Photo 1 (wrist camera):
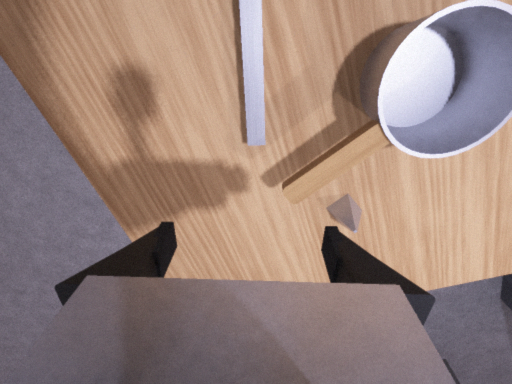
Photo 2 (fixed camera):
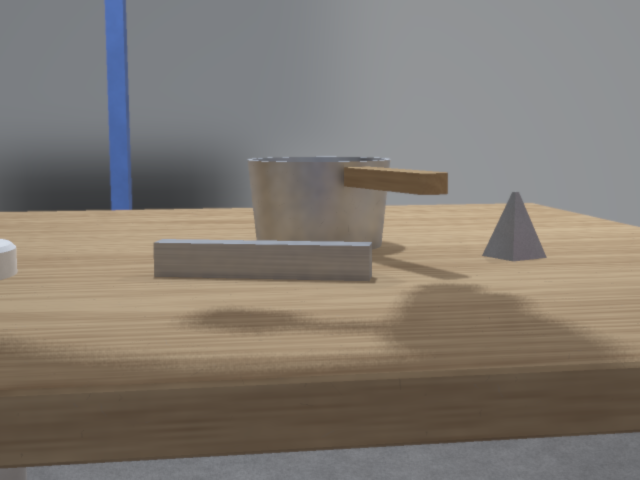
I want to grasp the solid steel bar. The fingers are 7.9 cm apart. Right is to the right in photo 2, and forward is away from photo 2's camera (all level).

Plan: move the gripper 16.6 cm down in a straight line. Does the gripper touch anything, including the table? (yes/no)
yes
